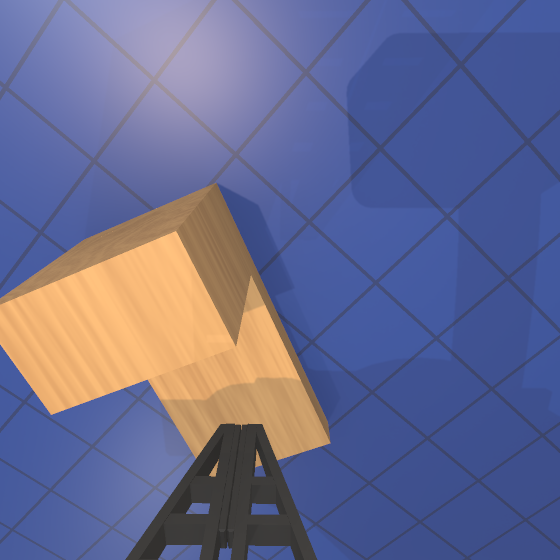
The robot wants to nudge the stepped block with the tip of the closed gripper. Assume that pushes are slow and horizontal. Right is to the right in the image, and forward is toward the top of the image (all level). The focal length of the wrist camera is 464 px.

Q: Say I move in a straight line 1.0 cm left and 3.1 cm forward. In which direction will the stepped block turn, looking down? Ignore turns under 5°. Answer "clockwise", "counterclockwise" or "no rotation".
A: counterclockwise

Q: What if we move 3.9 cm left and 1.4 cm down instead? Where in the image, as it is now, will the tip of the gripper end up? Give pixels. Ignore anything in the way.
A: (88, 392)

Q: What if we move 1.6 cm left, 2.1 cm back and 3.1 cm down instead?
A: (200, 419)

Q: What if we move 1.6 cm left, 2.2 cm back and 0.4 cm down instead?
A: (182, 492)
